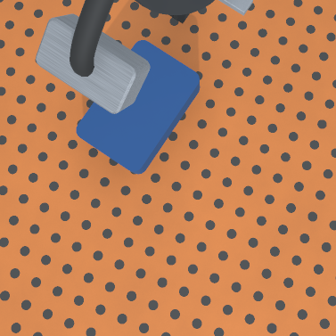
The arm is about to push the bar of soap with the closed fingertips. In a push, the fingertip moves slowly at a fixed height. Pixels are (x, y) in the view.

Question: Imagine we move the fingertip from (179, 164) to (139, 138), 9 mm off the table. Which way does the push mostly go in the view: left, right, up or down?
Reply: left

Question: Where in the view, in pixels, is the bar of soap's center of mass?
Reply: (140, 107)

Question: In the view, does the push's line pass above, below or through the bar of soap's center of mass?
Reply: Below it

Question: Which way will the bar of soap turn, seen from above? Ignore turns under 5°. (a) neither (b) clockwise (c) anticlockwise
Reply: b
